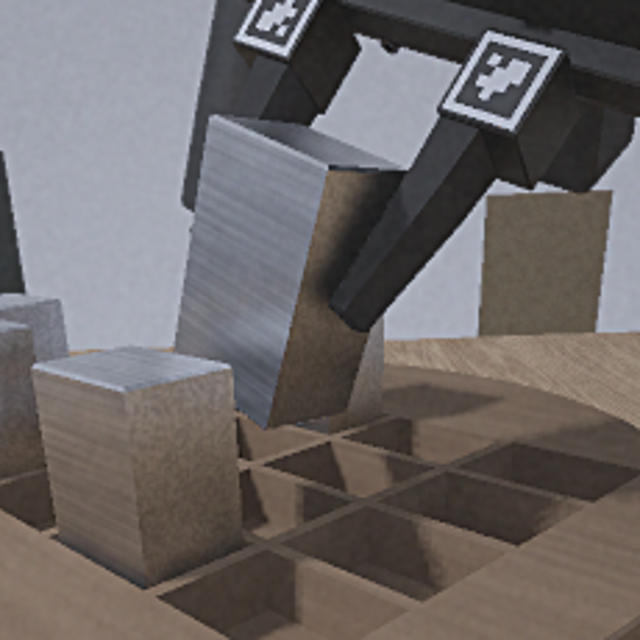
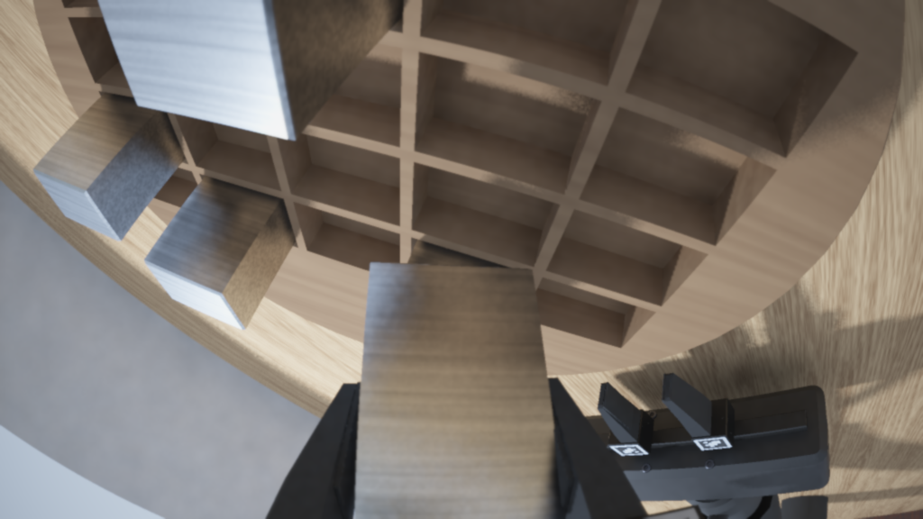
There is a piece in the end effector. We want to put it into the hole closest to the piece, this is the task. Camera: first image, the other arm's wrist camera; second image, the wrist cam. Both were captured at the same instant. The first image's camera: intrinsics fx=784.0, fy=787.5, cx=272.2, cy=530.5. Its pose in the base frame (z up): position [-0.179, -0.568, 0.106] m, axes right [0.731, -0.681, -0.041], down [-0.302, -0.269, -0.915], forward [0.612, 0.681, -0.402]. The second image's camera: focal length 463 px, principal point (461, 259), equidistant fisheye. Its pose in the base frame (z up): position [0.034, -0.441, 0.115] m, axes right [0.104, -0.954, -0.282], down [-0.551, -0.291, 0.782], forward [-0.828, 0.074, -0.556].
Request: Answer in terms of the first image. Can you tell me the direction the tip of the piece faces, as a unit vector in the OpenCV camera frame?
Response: [-0.21, 0.80, 0.56]

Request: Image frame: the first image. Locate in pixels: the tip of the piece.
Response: (257, 388)

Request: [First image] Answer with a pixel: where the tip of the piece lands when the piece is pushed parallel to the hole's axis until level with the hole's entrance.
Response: (262, 495)

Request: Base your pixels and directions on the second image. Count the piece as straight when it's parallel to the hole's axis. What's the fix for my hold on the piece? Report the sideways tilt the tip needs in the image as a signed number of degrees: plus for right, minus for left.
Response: 18°

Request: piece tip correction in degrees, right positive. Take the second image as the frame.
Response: 18

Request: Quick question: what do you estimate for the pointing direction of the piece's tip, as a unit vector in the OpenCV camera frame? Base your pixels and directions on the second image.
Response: [-0.04, -0.80, 0.60]

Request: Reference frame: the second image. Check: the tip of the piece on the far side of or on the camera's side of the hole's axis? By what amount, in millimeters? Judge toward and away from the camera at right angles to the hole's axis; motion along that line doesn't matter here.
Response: Camera's side, 2.4 mm

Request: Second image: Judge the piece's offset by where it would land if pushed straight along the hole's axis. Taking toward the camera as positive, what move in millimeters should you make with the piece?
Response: -2.4 mm

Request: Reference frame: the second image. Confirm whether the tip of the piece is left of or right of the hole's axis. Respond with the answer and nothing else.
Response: Left

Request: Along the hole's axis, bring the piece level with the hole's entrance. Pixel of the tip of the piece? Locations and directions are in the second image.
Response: (477, 211)

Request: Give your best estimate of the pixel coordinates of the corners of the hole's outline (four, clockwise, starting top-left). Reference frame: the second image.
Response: (413, 161), (560, 204), (533, 267), (411, 230)

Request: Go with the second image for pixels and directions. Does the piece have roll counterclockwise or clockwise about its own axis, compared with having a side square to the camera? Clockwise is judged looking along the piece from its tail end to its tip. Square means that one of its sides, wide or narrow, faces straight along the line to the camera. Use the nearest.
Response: Clockwise

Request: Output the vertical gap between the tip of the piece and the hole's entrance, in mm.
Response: 26.8 mm

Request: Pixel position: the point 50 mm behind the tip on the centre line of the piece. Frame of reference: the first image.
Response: (309, 159)

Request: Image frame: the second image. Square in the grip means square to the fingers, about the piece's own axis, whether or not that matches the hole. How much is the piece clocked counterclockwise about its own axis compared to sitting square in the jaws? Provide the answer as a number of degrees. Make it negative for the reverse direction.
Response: -7

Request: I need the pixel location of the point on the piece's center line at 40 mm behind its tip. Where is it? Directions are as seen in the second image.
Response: (451, 467)

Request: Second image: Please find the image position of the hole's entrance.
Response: (478, 218)

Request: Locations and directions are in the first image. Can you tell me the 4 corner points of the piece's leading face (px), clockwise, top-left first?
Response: (175, 363), (251, 352), (340, 413), (265, 430)

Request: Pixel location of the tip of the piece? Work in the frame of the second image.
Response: (446, 294)

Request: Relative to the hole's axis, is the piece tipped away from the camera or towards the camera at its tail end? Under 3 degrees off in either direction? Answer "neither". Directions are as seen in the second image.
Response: Towards

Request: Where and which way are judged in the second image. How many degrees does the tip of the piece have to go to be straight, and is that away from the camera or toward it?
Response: 5°, toward the camera

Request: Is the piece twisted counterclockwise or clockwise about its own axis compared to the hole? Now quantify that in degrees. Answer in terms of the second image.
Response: Clockwise, 1 degree

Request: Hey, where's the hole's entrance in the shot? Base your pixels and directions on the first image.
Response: (257, 499)

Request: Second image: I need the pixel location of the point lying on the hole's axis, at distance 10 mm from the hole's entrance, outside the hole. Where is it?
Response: (468, 246)

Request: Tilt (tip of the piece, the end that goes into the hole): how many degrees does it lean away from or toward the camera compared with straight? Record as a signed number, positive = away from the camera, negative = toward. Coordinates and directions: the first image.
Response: 12°
